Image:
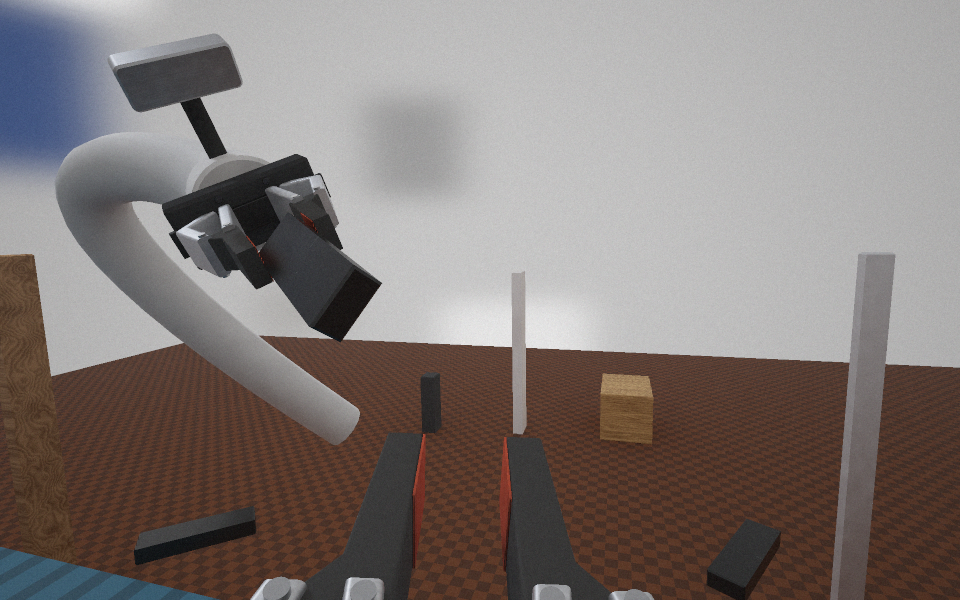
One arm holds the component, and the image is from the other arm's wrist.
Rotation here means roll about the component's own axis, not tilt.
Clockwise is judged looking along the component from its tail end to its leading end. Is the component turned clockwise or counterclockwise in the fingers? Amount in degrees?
31 deg clockwise

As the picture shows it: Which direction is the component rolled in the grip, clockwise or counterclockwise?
Counterclockwise

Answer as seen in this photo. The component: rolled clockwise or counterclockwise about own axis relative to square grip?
Counterclockwise
